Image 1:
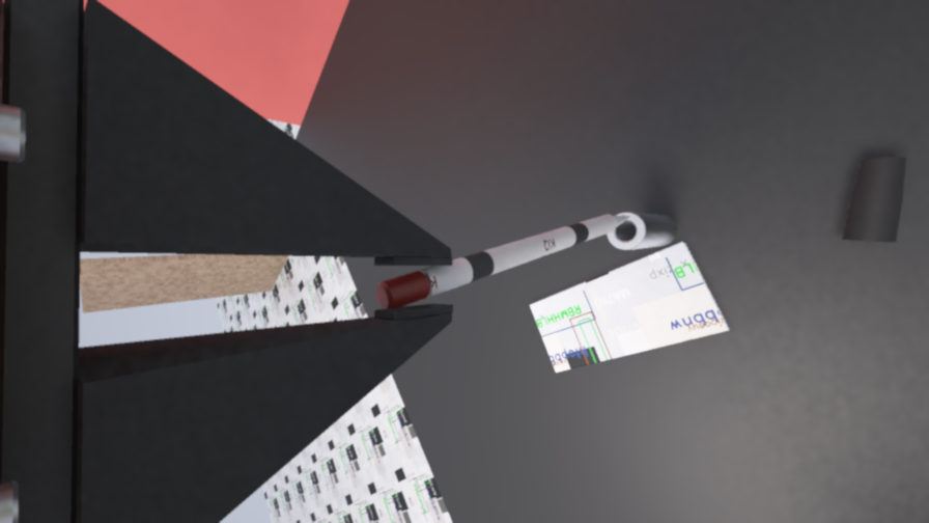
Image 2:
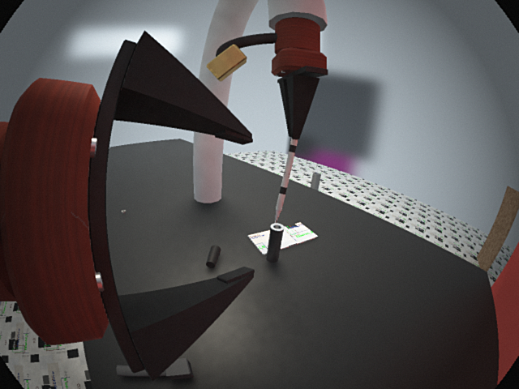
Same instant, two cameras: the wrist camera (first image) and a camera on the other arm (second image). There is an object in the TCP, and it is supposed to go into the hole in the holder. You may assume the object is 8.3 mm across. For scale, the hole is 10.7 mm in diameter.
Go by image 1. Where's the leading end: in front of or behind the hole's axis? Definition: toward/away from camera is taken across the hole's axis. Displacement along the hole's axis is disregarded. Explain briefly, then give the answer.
Image 1: leading end at [629, 216], hole at [625, 231]
Image 2: leading end at [275, 223], hole at [277, 226]
Let g be the gap along the axis, d the offset away from image 1's camera, and s the offset downward in image 1
s ≈ -7.4 mm
In image 1 it looks -1.7 mm out along the axis: 0.34 g + 0.94 d + 0.05 s = -1.7
In image 2 it looks 4.1 mm out along the axis: 0.85 g + 0.09 d + 0.52 s = 4.1
Solving: g = 9.9 mm, d = -5.0 mm
Answer: In front

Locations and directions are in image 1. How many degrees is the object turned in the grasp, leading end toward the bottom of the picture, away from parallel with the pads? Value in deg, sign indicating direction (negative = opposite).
-14

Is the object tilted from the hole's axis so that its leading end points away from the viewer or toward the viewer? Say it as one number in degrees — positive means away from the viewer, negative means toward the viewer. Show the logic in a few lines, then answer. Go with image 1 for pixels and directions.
Leading end at [629, 216]
50 mm back along its center line: [568, 236]
If it were straight, that would be at [582, 213]
The difference has a component of 14.2 px away from the viewer
At about 2.35 px/mm, that's 14.2 / 2.35 = 6.0 mm
Its rear end leans asin(6.0 / 50) = 7° that way, so its leading end points toward the viewer
Answer: -7

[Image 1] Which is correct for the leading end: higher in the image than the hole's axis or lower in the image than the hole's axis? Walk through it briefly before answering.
Leading end at [629, 216], hole at [625, 231]
Gap along the axis ≈ 9.8 mm
Pushed straight in, it lands at [636, 216]
Its miss has a component of 14.5 px toward the top of the picture
Scale that way ≈ 1.97 px/mm
Offset = 14.5 / 1.97 = 7.4 mm
Answer: Higher

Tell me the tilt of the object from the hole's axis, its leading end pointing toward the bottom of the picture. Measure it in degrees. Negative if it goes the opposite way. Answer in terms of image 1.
-10

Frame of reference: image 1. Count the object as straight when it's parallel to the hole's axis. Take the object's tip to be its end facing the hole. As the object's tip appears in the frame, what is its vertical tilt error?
Tip tilted up

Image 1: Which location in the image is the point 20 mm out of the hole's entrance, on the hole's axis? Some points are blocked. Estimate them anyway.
[609, 231]

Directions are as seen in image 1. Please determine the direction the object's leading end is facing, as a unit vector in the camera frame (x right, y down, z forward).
[0.76, -0.23, 0.61]

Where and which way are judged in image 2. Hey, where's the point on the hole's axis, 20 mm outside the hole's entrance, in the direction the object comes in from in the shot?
[279, 214]

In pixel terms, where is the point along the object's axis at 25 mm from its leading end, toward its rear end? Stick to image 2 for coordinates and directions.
[279, 205]

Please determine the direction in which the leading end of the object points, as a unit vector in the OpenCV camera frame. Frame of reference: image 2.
[-0.20, 0.96, 0.21]

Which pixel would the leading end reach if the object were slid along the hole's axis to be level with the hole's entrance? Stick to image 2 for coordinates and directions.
[274, 229]
